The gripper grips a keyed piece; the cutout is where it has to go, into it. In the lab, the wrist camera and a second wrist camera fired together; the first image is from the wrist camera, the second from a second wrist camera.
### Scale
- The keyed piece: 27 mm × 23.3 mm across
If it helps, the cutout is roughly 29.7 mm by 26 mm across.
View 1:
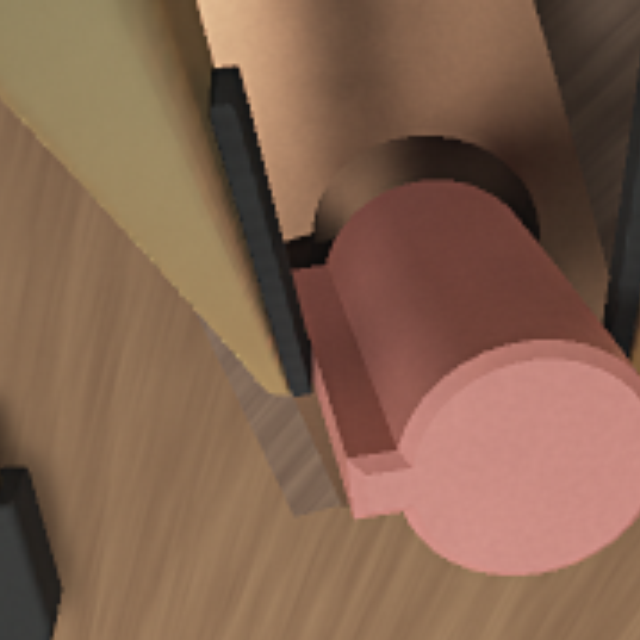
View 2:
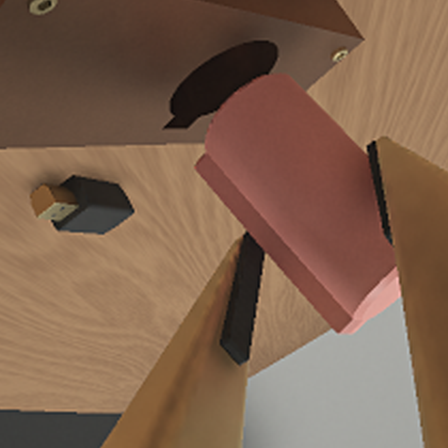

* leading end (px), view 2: (247, 112)
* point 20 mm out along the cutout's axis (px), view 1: (426, 308)

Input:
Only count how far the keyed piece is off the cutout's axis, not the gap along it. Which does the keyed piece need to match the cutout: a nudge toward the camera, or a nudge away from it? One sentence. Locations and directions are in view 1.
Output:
It needs a nudge toward the camera.

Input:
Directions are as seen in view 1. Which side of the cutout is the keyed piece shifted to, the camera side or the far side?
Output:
The far side, 1.1 mm.
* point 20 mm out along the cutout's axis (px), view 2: (273, 159)
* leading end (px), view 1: (428, 271)
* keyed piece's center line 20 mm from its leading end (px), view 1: (467, 340)

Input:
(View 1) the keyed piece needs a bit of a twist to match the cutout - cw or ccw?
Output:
ccw

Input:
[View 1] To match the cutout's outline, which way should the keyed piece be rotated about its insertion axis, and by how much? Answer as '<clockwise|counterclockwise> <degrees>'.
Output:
counterclockwise 13.7
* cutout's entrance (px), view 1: (426, 235)
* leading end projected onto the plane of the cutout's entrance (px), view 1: (428, 243)
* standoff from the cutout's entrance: 8.2 mm
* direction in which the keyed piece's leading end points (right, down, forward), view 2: [-0.64, -0.68, 0.35]

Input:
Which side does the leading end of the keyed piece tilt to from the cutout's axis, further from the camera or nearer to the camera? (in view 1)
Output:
further

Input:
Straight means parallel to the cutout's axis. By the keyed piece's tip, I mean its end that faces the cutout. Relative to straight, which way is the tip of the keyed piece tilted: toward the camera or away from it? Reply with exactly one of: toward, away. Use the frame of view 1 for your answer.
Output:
away

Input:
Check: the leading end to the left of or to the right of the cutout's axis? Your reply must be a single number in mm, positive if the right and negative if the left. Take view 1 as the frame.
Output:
0.2
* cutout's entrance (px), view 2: (224, 81)
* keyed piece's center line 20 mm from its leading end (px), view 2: (309, 180)
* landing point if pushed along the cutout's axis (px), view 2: (227, 81)

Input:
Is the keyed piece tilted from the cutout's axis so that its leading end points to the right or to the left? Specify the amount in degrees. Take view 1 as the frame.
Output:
10.6° left

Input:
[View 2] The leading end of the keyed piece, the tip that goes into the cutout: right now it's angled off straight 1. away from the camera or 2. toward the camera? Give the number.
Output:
1
